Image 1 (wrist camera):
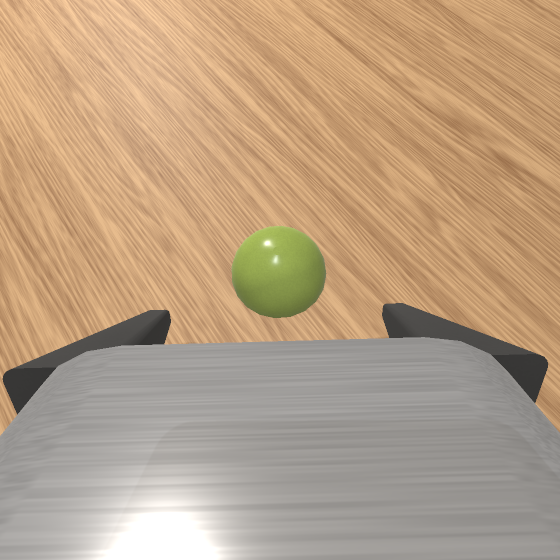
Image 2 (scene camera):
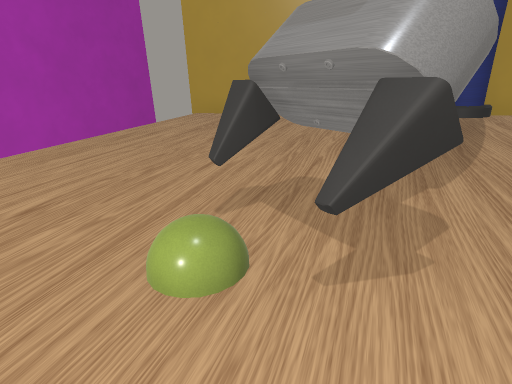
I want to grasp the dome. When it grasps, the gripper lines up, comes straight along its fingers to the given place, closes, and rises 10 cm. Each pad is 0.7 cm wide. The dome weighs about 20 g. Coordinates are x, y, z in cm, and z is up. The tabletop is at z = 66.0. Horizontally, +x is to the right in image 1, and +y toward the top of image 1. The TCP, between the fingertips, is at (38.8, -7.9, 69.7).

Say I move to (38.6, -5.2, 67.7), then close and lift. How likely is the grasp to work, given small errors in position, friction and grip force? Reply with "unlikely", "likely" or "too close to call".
unlikely

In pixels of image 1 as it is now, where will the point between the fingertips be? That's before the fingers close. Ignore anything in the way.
(273, 273)

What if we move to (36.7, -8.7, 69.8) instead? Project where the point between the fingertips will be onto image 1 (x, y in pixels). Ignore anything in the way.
(223, 330)

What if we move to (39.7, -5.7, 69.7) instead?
(297, 264)

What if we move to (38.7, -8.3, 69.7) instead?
(274, 323)
